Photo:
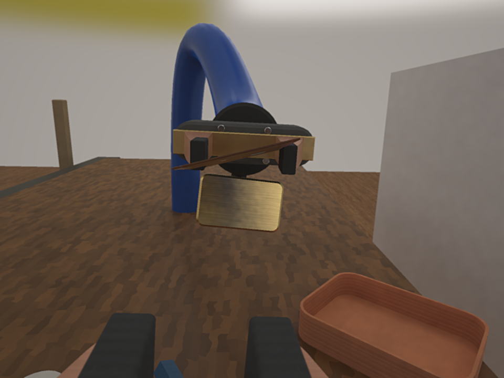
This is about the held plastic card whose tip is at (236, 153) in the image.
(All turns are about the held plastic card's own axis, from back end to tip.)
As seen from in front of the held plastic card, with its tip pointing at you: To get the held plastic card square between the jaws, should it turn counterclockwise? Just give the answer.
no
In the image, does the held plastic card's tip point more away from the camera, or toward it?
toward
